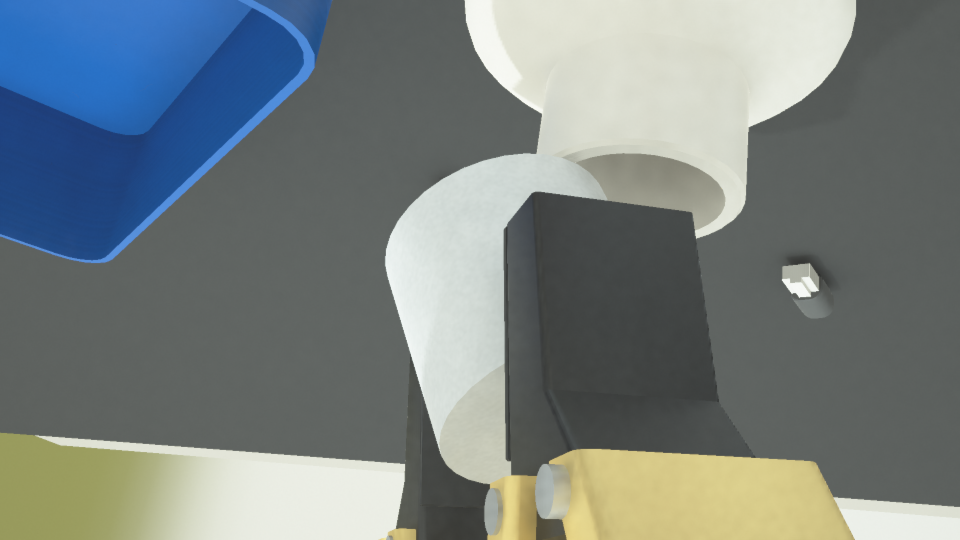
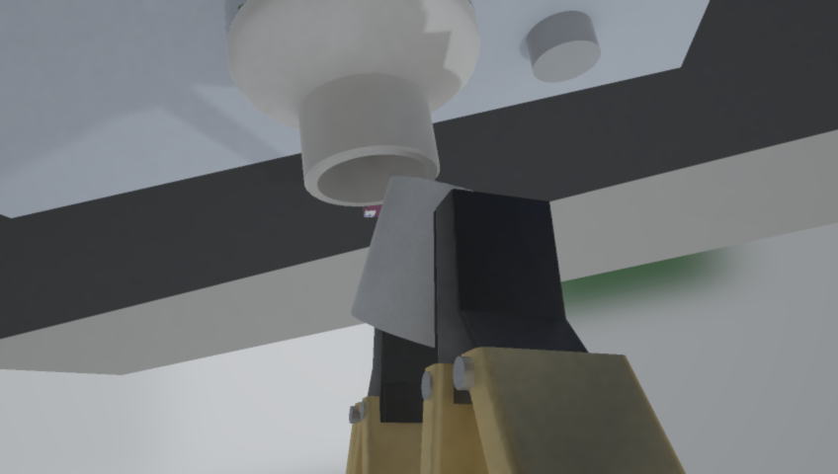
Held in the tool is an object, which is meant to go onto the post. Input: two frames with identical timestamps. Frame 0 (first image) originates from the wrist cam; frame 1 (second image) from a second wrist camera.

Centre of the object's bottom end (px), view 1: x=497, y=240
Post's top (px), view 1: x=636, y=199
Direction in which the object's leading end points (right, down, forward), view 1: [-0.28, -0.73, 0.63]
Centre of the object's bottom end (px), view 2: x=464, y=198
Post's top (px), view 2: x=373, y=180
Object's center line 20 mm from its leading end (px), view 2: x=439, y=284
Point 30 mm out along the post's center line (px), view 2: x=390, y=307
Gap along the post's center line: 9 mm
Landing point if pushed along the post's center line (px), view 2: x=457, y=164
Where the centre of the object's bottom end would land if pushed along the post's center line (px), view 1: x=505, y=190

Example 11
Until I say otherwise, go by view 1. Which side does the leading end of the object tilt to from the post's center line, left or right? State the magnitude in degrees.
Left, 25°

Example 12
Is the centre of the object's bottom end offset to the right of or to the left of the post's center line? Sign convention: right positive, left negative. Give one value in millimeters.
-20

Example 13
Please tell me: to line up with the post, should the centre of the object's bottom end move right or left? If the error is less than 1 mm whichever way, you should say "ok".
Right

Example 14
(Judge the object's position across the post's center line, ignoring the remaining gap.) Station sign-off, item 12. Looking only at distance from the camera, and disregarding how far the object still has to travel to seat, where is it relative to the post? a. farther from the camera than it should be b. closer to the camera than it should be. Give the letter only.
a

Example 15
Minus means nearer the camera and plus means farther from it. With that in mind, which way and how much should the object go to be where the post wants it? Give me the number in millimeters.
-2 mm

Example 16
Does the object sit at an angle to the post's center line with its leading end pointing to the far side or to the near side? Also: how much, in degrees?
Far side, 17°

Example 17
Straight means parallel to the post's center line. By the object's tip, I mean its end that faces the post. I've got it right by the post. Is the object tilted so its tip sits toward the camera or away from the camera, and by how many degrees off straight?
Tip away from the camera, 17°

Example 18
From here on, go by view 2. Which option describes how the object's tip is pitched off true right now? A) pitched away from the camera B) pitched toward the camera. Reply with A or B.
B
